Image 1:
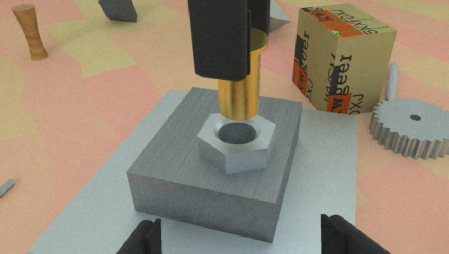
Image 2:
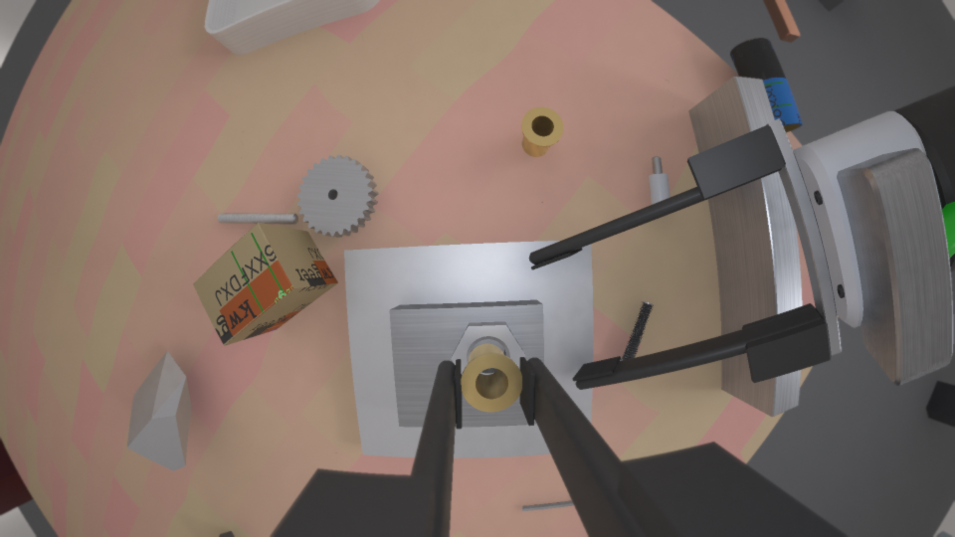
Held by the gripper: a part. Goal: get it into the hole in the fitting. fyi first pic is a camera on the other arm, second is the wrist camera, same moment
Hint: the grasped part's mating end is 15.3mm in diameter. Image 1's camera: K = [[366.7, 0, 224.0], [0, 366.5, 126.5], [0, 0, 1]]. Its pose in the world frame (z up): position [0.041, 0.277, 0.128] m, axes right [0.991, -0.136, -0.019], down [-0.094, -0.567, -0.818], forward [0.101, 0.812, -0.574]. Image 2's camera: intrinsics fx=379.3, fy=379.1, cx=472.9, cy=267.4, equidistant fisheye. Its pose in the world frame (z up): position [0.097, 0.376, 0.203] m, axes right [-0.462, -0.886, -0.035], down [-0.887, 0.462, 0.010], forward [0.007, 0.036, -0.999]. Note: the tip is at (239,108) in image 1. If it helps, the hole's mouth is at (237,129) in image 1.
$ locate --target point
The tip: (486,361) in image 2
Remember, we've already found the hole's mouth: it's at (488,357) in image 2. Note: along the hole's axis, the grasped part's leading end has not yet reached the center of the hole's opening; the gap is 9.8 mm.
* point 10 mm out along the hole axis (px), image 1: (237,108)
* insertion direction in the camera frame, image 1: [0.02, 0.82, 0.57]
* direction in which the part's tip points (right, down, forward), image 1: [0.04, 0.79, 0.62]
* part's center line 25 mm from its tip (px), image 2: (491,380)
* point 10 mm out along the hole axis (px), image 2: (488,363)
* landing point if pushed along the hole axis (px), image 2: (487,356)
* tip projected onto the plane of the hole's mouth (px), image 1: (238,129)
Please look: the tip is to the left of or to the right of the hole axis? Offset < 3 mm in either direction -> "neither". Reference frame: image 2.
neither
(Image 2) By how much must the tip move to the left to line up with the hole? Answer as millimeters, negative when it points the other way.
-0.6
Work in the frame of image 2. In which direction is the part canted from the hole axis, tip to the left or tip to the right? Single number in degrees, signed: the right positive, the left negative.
-3
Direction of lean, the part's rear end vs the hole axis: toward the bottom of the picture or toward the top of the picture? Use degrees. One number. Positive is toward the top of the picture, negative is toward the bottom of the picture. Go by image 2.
0
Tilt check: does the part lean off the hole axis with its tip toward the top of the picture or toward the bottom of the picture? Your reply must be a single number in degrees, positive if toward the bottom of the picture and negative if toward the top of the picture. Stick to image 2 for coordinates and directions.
0
